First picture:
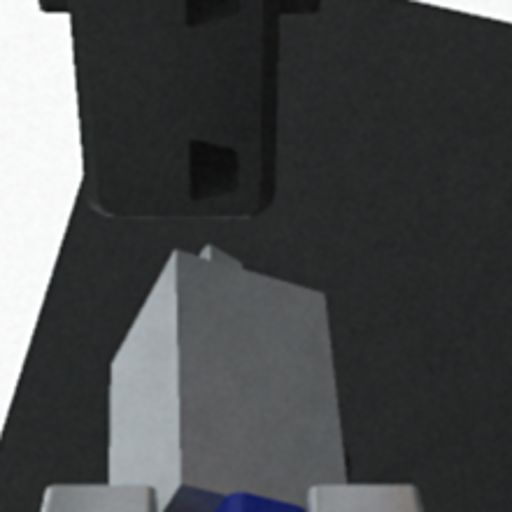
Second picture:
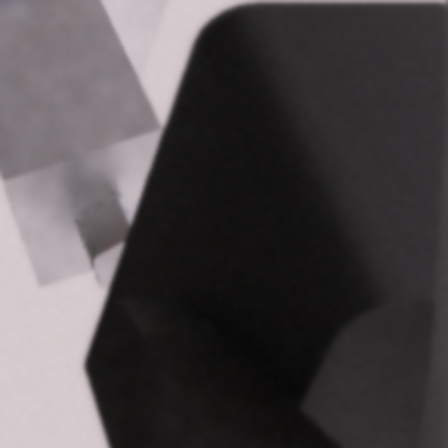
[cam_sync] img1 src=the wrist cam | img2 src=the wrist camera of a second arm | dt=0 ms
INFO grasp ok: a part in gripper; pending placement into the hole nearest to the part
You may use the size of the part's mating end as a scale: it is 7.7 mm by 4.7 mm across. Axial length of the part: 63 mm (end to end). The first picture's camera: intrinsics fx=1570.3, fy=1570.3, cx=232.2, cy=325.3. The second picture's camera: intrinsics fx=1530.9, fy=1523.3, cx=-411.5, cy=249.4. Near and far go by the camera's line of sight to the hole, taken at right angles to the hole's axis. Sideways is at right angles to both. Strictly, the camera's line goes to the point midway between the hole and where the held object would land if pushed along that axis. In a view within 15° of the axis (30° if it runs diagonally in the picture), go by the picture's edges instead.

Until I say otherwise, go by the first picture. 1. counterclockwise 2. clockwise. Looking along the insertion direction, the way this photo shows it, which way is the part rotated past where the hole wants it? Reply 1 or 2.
2

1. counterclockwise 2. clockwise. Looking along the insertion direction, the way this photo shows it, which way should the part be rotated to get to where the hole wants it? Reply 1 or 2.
1

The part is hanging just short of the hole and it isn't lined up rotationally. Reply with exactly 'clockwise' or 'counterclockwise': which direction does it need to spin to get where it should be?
counterclockwise

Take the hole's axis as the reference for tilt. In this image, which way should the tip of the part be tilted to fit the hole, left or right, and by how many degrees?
Right, 2 degrees

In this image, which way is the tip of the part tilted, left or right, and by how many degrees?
Left, 2 degrees

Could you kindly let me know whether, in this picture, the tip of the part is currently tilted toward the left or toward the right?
The tip is tilted toward the left.

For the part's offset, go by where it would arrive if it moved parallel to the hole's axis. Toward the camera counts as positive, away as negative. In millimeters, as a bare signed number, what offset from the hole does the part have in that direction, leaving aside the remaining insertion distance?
-4.8

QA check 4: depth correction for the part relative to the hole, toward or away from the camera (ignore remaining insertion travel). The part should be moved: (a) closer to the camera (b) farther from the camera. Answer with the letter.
a
